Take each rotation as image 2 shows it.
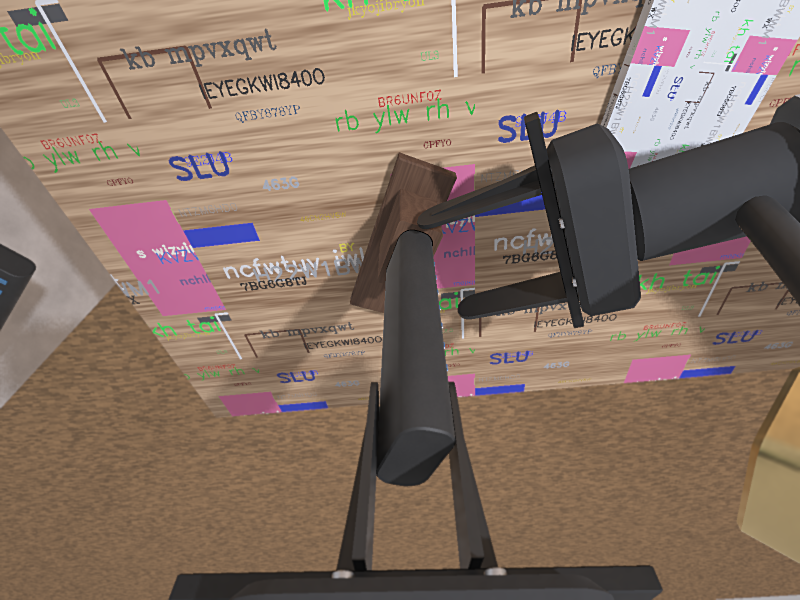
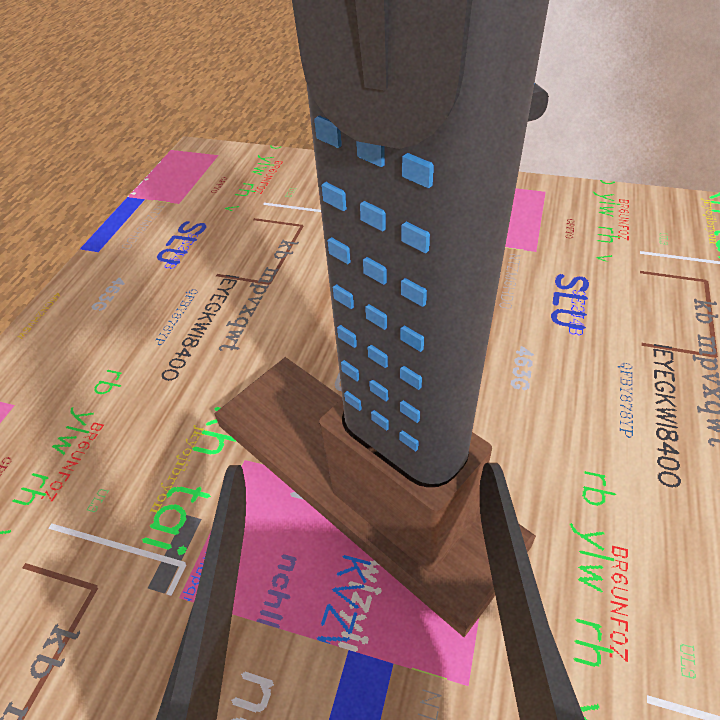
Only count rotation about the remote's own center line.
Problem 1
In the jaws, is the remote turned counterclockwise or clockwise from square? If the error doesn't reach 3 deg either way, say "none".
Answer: clockwise
